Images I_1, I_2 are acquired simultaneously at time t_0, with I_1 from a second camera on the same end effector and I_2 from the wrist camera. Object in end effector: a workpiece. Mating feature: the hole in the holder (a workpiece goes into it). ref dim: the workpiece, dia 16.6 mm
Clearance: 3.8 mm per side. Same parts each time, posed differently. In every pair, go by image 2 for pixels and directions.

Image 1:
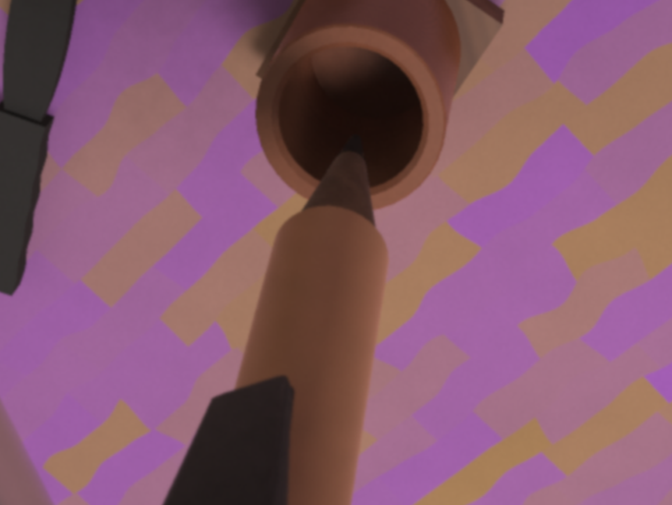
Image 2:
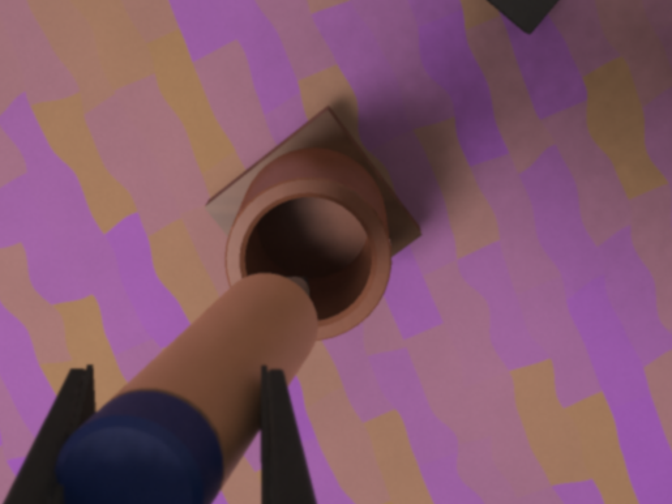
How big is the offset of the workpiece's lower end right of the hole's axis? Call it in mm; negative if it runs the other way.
-0.6

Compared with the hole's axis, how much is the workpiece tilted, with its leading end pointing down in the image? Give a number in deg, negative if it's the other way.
2

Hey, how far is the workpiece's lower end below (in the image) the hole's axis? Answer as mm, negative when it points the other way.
1.8

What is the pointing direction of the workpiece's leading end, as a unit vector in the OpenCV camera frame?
[0.22, -0.30, 0.93]

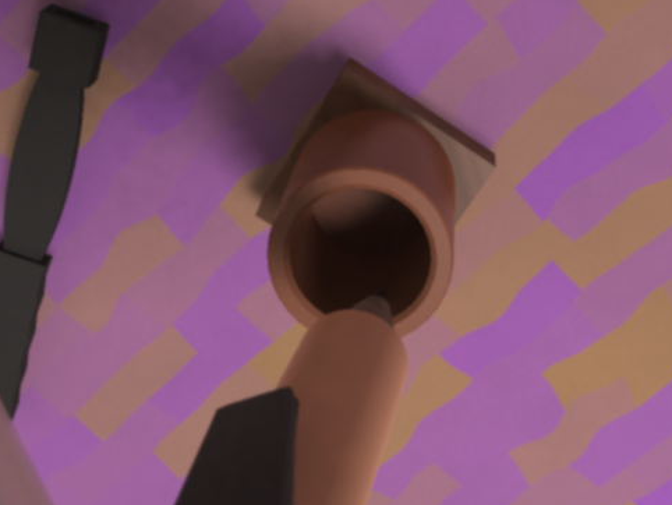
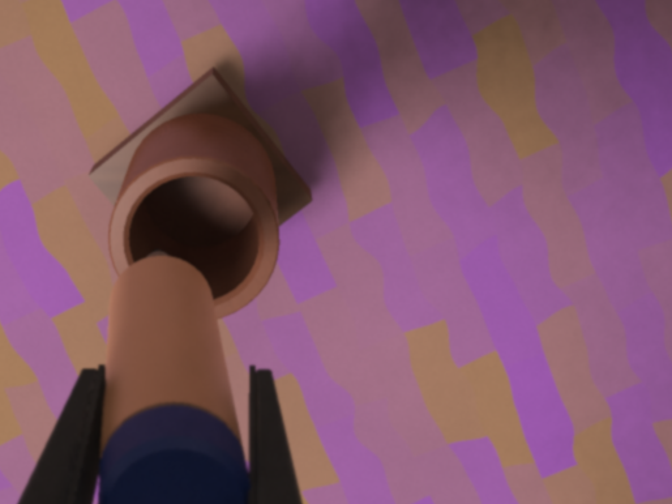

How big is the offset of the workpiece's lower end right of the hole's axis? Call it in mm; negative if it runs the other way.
-6.2

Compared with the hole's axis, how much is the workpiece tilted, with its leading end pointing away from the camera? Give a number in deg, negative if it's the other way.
4

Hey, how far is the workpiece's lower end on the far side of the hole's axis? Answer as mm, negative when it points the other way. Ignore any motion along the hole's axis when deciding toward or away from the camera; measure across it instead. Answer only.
3.0

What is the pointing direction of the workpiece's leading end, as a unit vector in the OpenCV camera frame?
[-0.08, -0.37, 0.93]

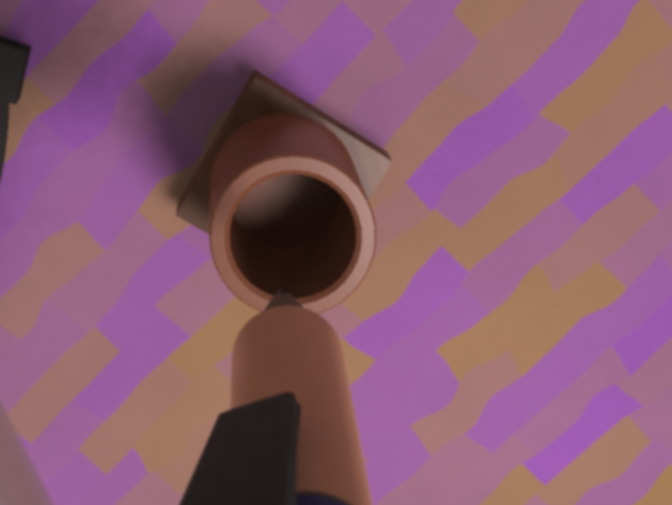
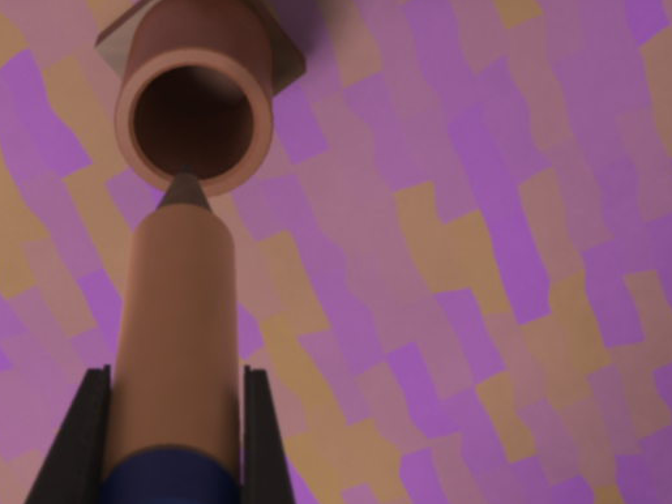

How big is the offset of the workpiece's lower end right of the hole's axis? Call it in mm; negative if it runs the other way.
-0.5

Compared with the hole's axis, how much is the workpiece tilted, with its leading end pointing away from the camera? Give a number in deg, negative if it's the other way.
1

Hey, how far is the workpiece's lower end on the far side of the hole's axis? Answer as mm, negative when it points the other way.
-3.6

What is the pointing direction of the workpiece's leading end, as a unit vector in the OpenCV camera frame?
[-0.02, -0.55, 0.83]

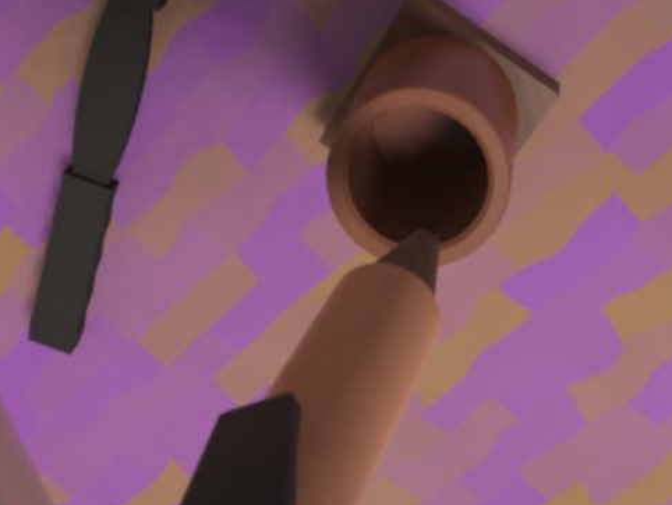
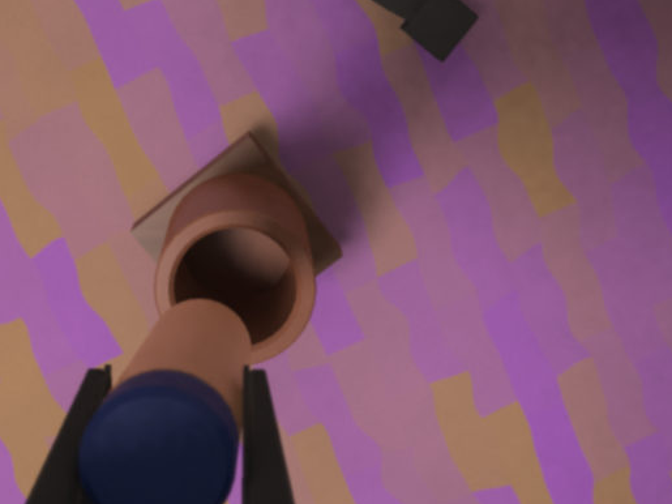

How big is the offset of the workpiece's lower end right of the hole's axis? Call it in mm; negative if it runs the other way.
-4.2

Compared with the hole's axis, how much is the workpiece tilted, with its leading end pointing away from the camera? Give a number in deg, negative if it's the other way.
9

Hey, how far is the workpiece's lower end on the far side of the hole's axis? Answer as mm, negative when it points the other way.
3.3

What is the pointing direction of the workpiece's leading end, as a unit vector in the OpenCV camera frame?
[0.03, -0.21, 0.98]
